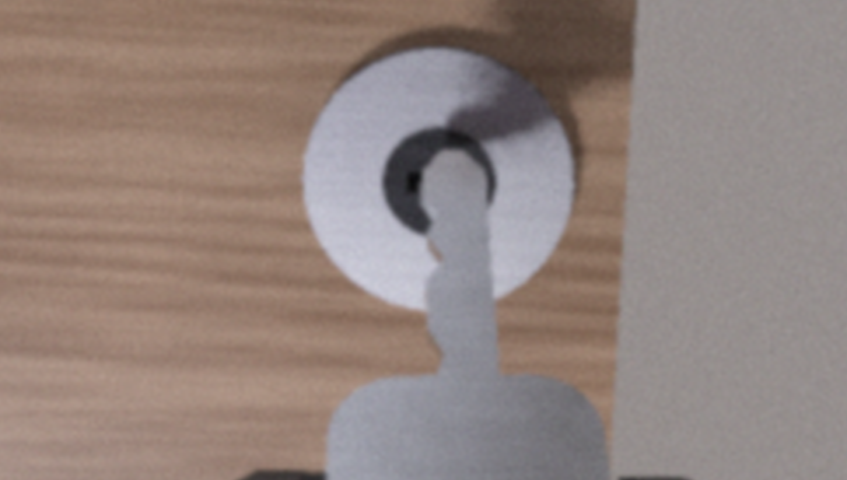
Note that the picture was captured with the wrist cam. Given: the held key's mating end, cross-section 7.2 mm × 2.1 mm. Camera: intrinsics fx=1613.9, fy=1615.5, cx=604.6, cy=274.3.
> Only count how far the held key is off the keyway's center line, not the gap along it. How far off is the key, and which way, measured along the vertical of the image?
3.6 mm toward the top
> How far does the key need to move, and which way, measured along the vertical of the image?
3.6 mm toward the bottom
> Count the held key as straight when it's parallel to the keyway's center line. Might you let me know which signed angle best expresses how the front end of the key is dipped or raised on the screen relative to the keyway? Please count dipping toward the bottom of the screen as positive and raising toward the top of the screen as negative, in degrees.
-34.7°
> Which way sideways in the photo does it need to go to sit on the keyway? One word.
left
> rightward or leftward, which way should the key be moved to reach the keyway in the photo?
leftward
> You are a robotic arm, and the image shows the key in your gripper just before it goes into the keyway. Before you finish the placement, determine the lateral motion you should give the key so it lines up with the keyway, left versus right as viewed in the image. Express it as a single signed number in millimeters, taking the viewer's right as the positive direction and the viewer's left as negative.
-1.5 mm
